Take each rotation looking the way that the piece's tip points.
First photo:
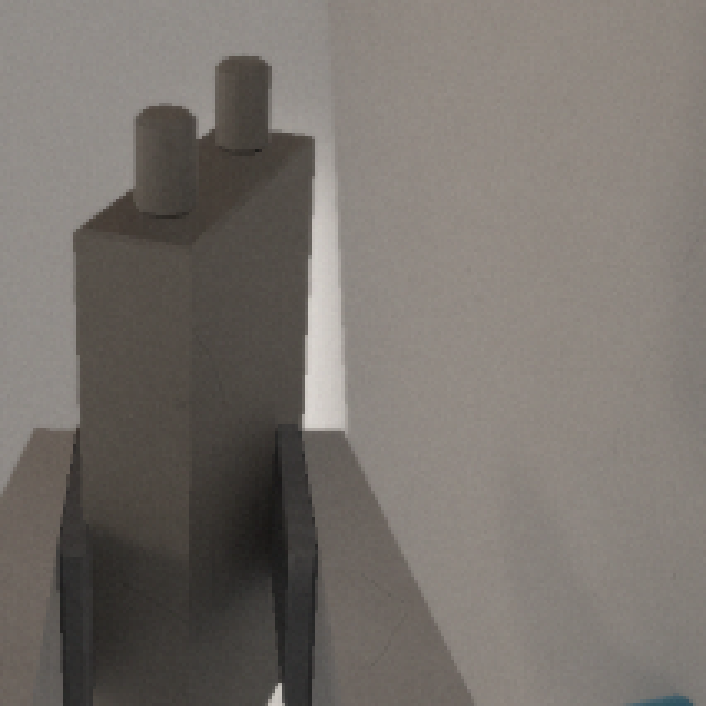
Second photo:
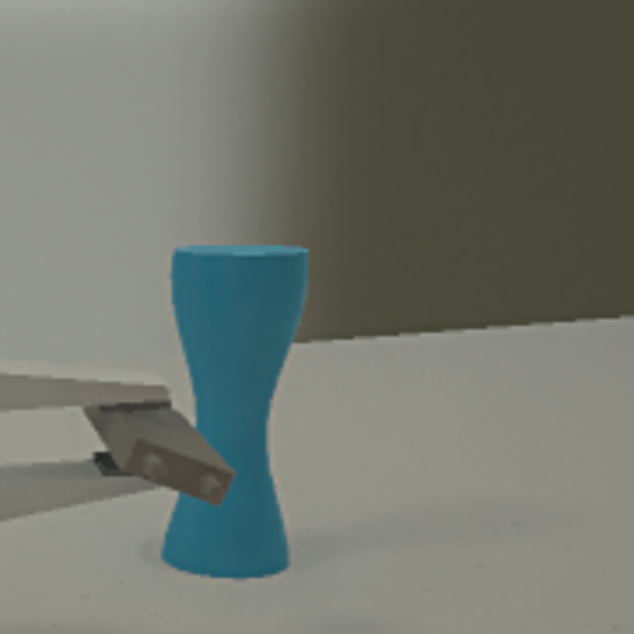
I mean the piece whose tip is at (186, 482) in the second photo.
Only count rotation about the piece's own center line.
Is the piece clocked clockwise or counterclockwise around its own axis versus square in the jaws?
counterclockwise
